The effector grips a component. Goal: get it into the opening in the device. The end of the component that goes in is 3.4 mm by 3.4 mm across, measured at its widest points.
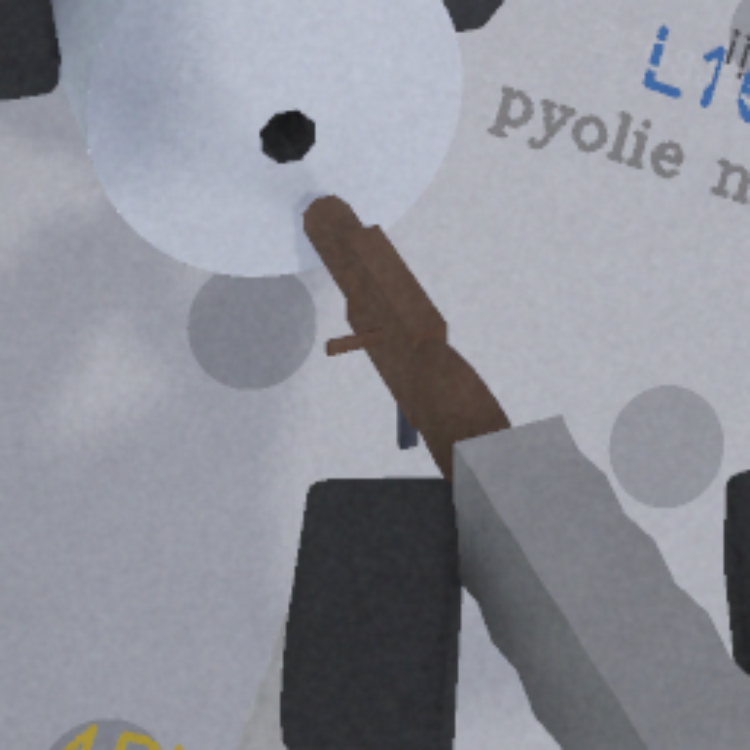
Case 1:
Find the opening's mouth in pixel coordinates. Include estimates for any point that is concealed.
[288, 136]

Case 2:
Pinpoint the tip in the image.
[325, 216]

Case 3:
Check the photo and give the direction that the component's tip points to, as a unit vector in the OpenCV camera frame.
[-0.42, -0.39, 0.82]

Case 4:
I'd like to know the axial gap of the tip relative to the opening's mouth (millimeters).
3 mm

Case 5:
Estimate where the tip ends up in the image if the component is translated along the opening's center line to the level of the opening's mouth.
[316, 201]

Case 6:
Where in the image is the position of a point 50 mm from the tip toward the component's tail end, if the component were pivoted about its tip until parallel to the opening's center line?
[609, 667]

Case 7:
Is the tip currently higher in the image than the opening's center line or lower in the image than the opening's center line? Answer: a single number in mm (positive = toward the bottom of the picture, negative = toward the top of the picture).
5

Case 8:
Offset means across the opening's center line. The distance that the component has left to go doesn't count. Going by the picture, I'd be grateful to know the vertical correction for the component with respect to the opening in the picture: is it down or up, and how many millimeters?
Up, 5 mm

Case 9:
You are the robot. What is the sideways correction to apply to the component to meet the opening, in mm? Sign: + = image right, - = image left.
-2 mm

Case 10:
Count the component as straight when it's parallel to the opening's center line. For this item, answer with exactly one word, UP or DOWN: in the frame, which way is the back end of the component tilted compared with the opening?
DOWN

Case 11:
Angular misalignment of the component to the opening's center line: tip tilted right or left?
left

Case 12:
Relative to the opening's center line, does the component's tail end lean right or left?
right
